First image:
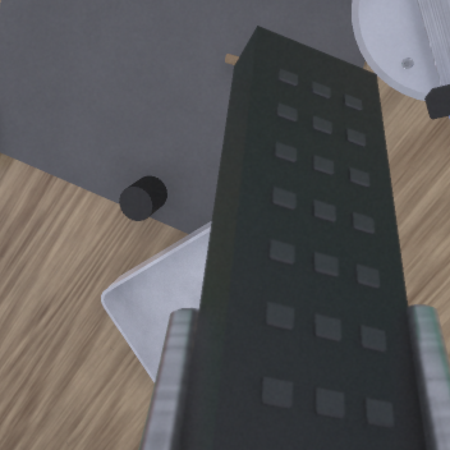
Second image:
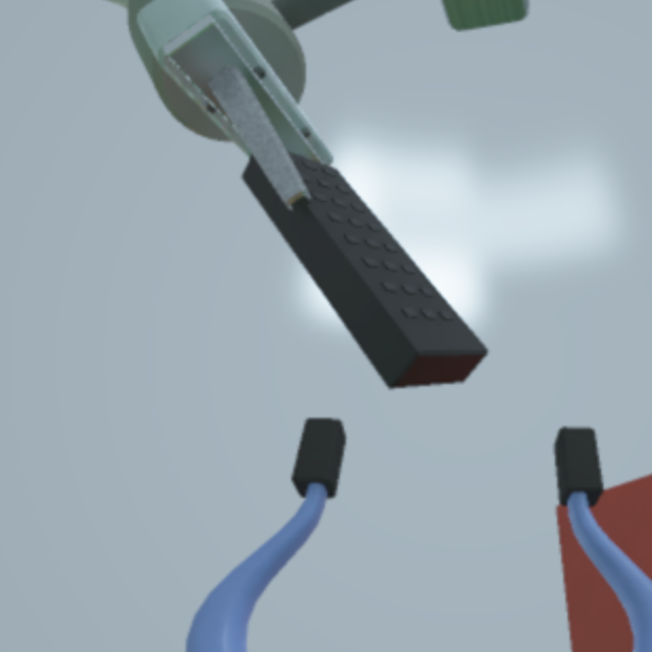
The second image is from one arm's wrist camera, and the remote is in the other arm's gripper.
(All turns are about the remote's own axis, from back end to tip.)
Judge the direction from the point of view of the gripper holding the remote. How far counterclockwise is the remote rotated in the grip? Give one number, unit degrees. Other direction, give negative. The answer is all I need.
-28
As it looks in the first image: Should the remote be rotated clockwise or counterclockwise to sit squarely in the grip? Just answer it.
counterclockwise
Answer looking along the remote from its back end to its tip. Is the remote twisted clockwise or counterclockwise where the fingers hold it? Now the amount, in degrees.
clockwise, 28°
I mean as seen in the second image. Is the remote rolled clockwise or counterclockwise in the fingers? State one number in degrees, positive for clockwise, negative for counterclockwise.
-28
